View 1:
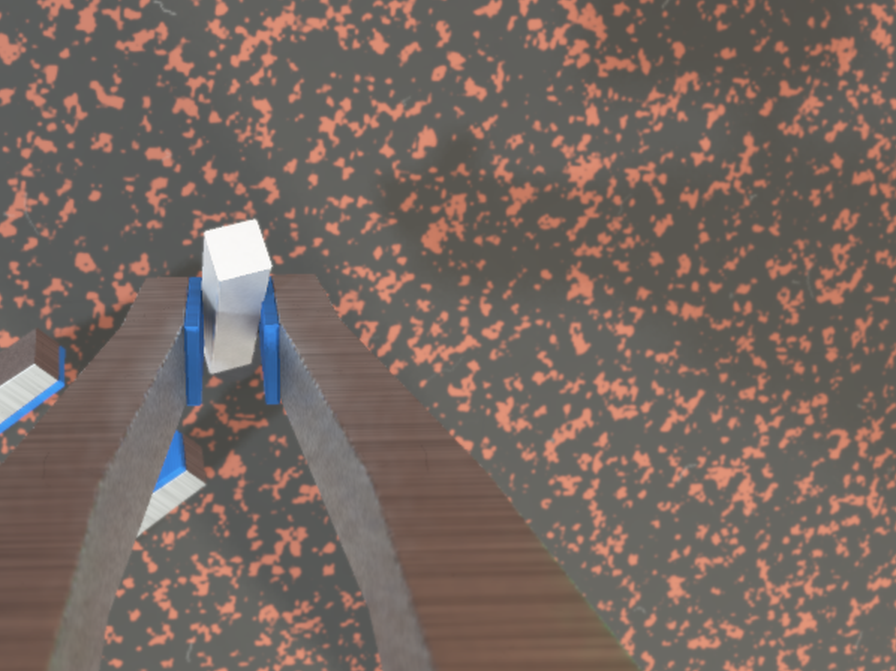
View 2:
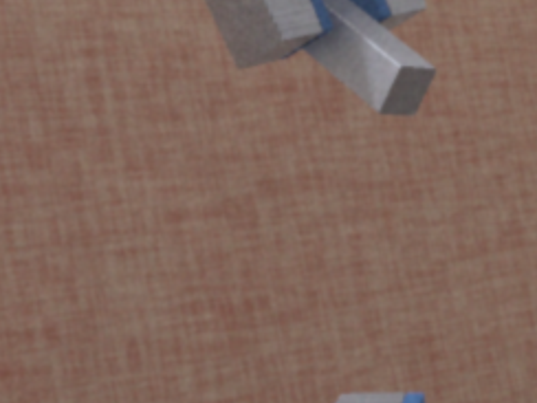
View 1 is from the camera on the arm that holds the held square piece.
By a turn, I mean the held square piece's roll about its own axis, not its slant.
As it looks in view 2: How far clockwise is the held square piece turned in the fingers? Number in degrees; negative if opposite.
+14.9
